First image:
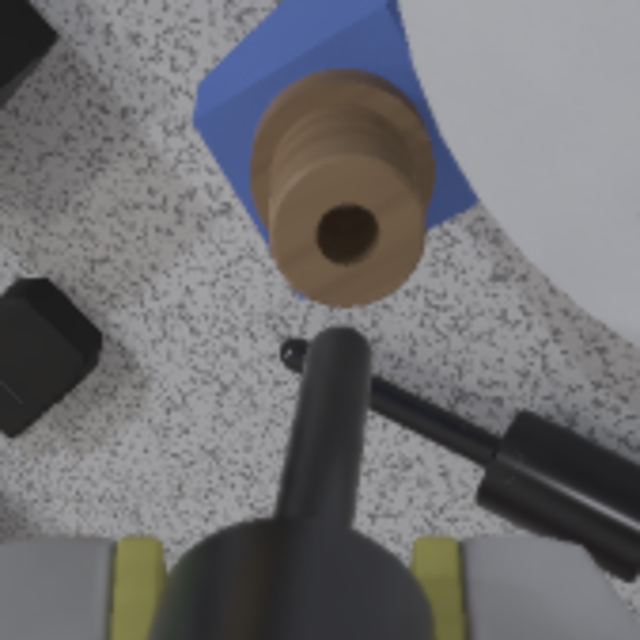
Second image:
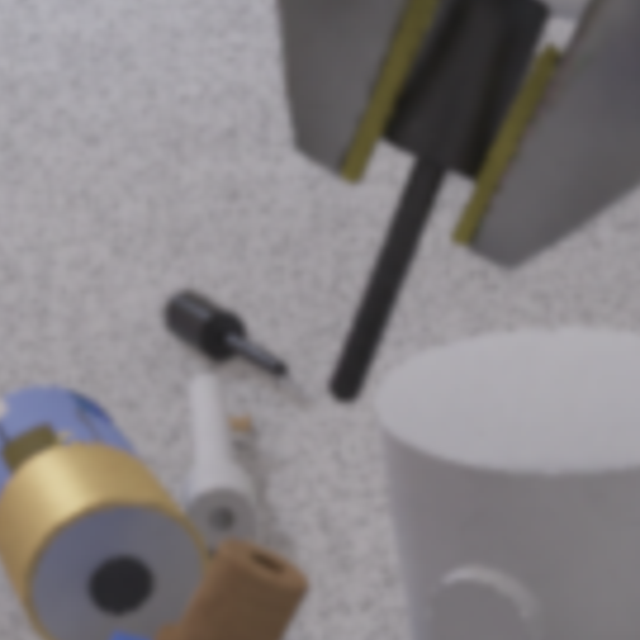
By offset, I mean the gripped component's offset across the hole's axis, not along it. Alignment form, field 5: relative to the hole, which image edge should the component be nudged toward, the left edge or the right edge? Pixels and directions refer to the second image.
Right edge
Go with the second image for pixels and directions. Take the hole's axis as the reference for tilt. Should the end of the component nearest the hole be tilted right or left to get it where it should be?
left
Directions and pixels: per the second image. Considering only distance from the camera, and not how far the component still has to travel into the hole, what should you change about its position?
Move it closer to the camera
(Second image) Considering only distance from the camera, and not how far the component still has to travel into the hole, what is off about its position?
It is too far from the camera
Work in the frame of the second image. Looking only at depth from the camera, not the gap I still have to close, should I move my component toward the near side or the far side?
Toward the near side.
